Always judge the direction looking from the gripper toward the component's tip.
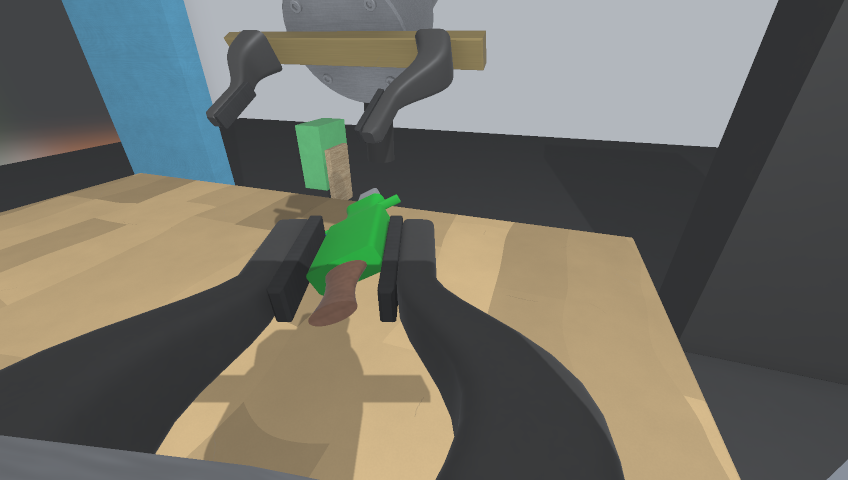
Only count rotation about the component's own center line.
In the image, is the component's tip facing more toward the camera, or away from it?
Away

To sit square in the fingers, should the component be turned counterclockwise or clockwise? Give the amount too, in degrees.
26 deg clockwise
